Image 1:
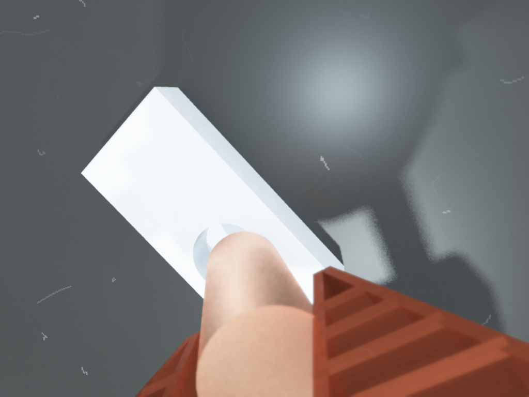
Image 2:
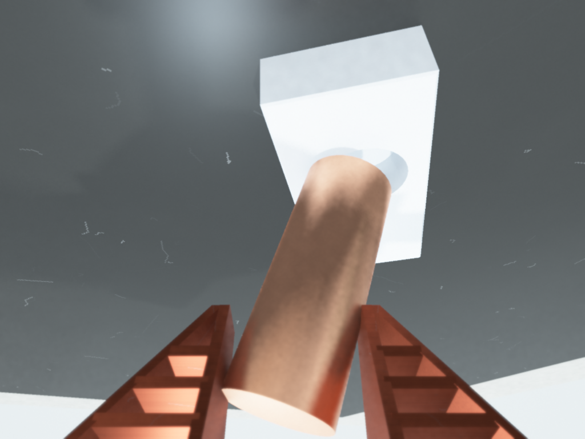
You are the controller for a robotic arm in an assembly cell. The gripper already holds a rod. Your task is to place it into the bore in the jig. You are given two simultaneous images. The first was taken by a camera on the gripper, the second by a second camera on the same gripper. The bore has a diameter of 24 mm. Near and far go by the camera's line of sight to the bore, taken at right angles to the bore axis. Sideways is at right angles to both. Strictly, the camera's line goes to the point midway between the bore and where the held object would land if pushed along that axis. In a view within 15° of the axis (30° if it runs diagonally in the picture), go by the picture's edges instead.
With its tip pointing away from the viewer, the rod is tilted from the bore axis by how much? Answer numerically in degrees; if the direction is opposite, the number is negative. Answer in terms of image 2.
6

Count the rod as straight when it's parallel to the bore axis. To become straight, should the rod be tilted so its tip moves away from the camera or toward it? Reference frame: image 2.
It should be tilted so its tip moves toward the camera.

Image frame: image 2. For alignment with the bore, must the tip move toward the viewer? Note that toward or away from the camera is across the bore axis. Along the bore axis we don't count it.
No

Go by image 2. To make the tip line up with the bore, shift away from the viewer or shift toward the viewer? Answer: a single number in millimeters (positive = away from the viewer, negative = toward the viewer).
5.0

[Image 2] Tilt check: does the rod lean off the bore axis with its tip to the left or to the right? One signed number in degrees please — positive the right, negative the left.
20

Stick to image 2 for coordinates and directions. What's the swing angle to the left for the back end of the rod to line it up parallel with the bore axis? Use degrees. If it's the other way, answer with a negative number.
-20

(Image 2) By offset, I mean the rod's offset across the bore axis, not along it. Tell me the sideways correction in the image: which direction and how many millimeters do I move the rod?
Right, 4.9 mm

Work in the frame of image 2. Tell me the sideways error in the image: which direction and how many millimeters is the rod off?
Left, 4.9 mm
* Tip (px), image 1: (244, 267)
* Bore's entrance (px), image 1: (227, 258)
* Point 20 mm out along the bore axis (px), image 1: (207, 288)
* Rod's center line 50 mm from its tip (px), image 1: (264, 350)
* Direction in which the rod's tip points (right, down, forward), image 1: [-0.13, -0.10, 0.99]
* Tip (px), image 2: (348, 186)
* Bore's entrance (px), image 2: (365, 178)
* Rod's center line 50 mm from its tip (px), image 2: (289, 370)
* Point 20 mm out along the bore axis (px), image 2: (376, 238)
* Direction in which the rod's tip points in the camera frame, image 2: [0.30, -0.77, 0.56]
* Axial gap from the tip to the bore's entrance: 5.8 mm
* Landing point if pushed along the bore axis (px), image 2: (345, 170)
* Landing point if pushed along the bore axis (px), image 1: (248, 259)

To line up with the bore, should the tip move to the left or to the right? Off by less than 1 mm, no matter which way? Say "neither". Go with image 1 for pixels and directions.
Left

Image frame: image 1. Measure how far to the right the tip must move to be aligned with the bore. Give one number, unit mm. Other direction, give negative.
-6.0

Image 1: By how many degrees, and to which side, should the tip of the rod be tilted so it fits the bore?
11° to the right
